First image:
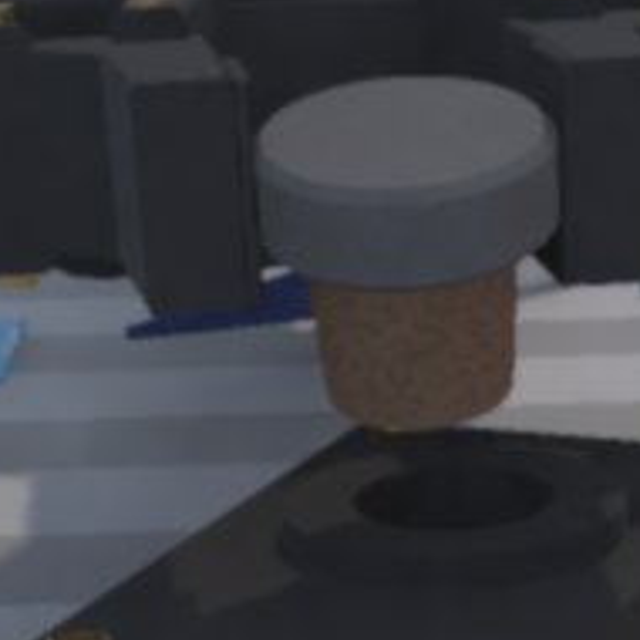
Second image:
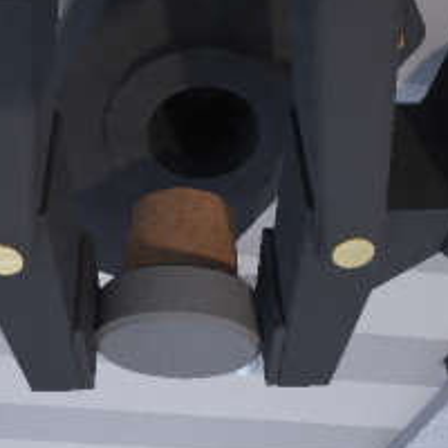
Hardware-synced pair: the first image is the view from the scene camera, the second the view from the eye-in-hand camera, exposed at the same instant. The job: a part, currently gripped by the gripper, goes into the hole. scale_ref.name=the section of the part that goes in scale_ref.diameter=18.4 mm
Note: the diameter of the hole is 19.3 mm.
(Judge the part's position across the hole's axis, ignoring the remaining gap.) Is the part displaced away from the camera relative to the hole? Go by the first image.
No
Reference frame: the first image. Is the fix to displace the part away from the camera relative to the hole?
Yes
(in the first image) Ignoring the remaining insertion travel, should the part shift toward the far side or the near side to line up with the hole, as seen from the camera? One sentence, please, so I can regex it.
It should shift toward the far side.
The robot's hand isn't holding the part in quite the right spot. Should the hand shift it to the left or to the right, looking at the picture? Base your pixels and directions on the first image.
It should shift it to the right.
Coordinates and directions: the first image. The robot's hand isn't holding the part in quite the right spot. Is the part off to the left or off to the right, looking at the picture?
It's off to the left.
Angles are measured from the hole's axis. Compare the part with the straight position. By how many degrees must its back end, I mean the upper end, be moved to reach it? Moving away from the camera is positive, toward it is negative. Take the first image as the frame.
+13°
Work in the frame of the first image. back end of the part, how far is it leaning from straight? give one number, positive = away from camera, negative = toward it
-13°
